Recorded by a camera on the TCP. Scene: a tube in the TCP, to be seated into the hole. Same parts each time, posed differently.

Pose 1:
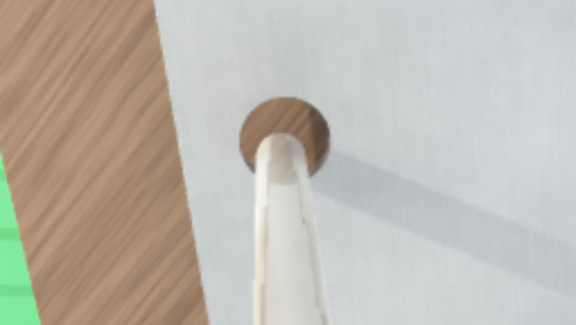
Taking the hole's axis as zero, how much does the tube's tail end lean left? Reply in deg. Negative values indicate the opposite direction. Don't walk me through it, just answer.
0
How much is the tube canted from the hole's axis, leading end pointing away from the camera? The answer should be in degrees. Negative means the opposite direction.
0
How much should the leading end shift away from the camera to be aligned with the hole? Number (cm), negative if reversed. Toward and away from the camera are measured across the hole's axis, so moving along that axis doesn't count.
-0.26
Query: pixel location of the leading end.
(280, 156)
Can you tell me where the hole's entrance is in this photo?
(285, 141)
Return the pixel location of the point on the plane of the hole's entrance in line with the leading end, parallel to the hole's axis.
(280, 153)

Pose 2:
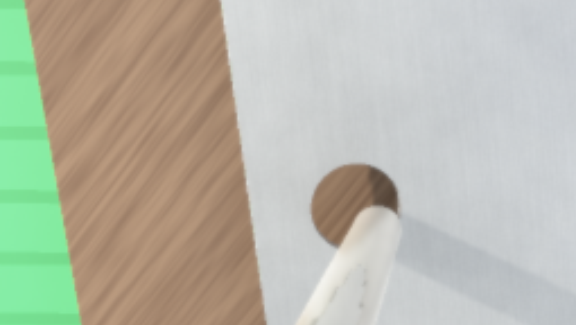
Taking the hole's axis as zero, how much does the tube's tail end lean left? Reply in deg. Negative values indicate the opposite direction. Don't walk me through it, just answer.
+12
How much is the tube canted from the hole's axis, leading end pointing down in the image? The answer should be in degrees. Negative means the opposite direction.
+1
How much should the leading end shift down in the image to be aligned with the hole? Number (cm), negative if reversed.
-0.44
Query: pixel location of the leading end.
(377, 229)
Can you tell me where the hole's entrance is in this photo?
(356, 208)
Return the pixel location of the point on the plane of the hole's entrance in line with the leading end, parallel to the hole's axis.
(376, 227)

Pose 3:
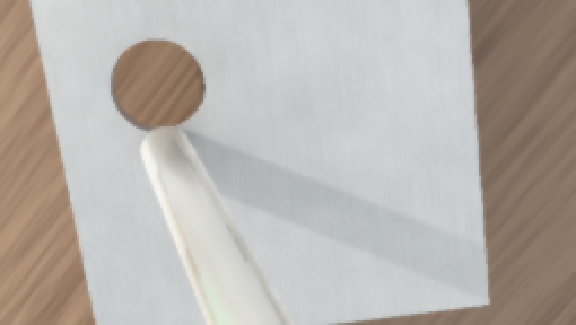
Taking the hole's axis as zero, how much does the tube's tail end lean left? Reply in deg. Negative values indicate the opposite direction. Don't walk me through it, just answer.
-13
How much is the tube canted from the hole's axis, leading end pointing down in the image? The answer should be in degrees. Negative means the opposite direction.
-3
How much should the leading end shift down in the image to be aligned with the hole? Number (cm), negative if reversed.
-1.36
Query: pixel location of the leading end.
(165, 149)
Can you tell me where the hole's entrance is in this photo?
(157, 86)
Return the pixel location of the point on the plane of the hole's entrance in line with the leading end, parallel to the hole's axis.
(166, 147)

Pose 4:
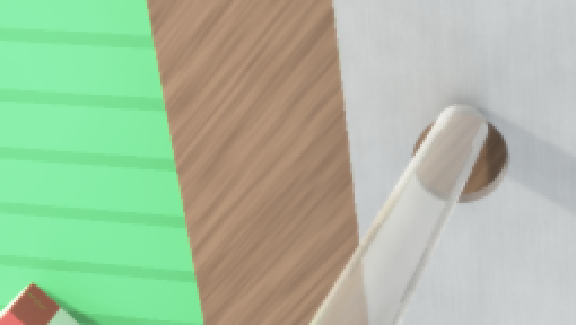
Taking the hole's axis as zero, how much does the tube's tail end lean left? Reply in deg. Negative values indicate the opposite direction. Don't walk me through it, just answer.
+11
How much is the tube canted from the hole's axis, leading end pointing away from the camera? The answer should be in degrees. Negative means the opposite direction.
0
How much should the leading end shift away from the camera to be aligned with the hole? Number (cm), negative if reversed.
+0.77
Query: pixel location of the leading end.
(461, 128)
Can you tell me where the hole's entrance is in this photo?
(460, 159)
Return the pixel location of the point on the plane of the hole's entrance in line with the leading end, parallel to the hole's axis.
(461, 125)

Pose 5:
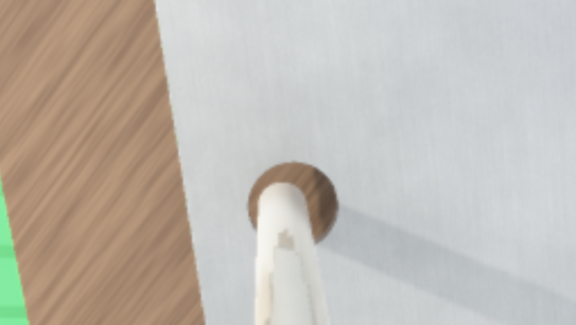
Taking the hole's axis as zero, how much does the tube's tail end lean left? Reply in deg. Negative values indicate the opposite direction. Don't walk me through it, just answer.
0
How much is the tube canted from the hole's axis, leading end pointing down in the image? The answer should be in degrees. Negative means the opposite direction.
0
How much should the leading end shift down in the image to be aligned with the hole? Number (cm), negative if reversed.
+0.03
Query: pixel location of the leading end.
(282, 205)
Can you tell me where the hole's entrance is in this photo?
(293, 206)
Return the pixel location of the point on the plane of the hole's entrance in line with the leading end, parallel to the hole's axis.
(282, 205)

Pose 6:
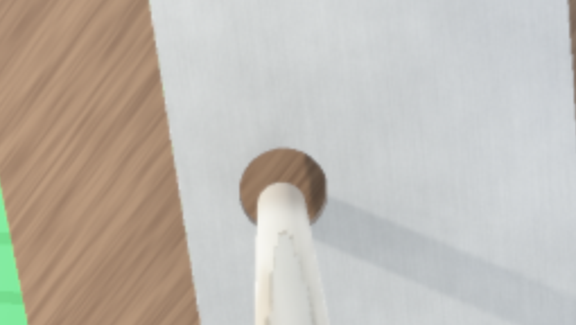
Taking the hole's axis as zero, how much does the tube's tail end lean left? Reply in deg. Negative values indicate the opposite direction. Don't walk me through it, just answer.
0
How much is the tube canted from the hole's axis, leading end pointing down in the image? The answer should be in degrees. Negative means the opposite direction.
0
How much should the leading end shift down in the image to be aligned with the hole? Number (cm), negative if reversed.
-0.21
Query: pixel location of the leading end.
(281, 205)
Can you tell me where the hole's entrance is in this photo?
(283, 192)
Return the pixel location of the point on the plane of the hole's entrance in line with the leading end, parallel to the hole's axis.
(281, 201)

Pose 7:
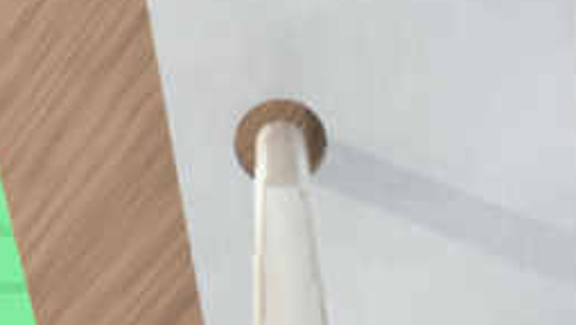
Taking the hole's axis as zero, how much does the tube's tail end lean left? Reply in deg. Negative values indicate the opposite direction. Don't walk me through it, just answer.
0
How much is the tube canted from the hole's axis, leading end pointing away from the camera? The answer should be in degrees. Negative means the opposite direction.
0
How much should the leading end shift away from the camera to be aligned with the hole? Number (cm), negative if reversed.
0.00
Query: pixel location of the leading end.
(280, 144)
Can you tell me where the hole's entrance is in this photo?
(280, 143)
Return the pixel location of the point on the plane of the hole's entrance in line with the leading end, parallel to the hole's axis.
(280, 143)

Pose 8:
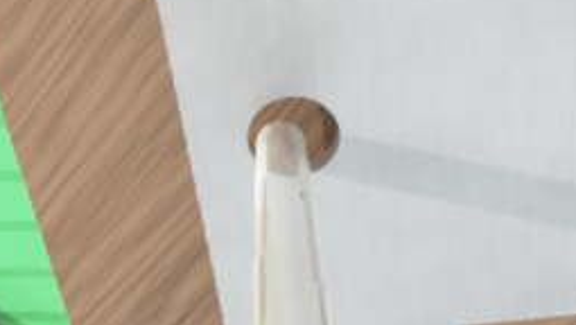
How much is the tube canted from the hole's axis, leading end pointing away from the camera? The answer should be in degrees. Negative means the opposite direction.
+13
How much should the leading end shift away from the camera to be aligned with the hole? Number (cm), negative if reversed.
-0.07
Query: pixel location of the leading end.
(280, 144)
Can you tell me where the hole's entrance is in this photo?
(293, 137)
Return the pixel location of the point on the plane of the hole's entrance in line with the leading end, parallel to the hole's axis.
(280, 141)
